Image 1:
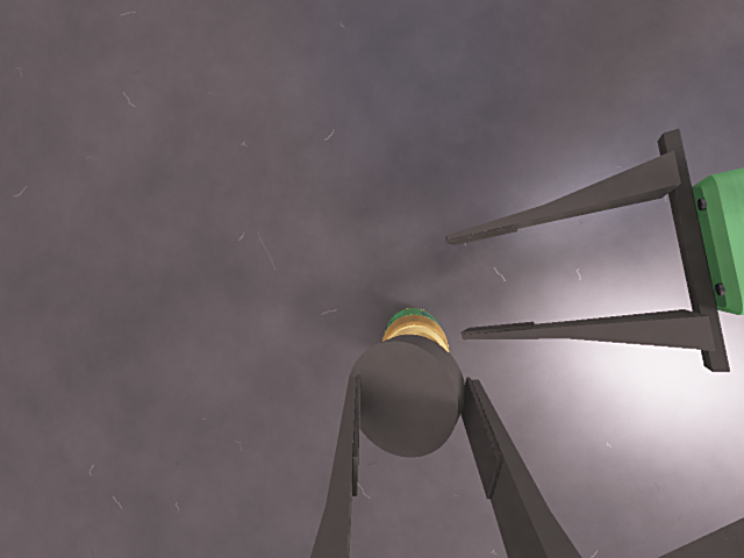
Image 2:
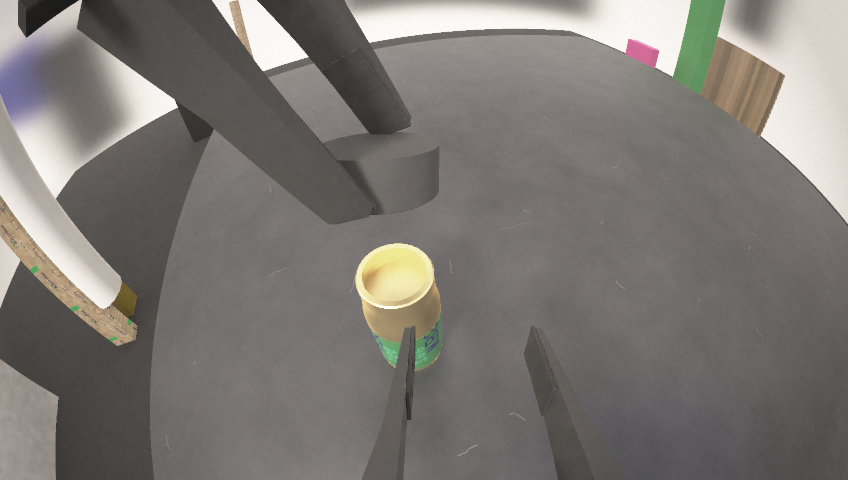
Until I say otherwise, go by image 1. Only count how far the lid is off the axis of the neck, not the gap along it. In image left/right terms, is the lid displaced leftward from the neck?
Yes
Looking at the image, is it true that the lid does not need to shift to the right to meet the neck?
No
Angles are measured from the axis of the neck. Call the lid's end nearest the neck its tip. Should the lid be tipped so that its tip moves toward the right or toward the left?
Its tip should move toward the left.
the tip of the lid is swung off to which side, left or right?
right
